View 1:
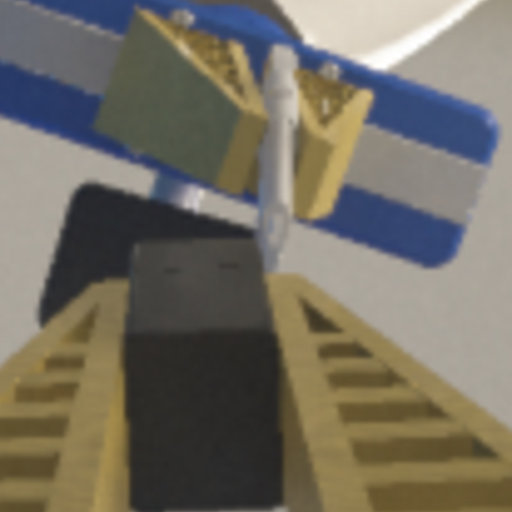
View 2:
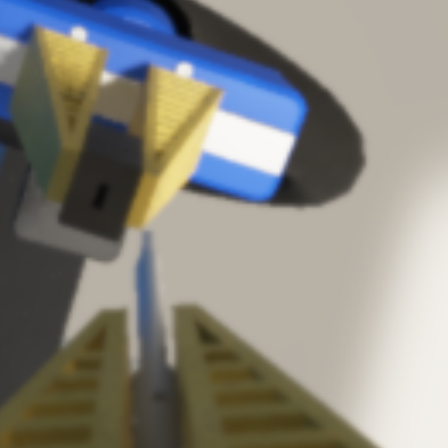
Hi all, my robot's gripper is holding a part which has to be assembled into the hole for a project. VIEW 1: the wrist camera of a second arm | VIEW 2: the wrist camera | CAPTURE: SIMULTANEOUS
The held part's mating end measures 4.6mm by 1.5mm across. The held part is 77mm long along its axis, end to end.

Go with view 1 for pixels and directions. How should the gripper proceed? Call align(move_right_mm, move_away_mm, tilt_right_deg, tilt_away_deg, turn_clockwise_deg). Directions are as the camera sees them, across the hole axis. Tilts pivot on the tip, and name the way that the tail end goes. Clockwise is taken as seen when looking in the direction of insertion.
align(-8.7, -2.0, -6, 10, 13)
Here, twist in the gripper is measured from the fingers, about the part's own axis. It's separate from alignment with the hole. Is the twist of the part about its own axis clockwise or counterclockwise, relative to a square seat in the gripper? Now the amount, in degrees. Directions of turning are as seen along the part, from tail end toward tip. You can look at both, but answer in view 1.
9° clockwise
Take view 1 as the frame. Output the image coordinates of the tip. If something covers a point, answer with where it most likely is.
x=271, y=263
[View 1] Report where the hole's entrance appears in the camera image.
x=199, y=315
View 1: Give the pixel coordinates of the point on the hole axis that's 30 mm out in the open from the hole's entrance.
x=195, y=237
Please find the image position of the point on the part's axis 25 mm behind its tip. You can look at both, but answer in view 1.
x=275, y=179
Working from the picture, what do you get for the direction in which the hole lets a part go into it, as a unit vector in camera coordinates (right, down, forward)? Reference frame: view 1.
[0.01, 0.13, -0.99]
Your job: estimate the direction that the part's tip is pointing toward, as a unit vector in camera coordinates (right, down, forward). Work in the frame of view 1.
[-0.08, 0.31, -0.95]
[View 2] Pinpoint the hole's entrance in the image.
x=100, y=196
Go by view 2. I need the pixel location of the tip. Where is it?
x=145, y=241
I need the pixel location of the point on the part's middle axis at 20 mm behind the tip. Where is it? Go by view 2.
x=149, y=306
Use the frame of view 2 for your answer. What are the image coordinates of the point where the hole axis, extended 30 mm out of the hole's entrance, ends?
x=92, y=247
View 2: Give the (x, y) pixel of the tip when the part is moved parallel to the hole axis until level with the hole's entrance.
x=145, y=205
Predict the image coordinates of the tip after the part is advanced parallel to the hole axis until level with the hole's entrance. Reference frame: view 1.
x=285, y=322
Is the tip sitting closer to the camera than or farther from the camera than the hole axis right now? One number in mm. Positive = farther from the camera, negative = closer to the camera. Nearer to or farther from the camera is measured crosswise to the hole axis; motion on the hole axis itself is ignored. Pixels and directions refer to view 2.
1.1
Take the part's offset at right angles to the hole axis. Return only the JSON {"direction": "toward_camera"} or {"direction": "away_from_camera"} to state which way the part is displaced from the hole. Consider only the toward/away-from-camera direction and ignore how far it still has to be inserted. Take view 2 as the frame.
{"direction": "away_from_camera"}
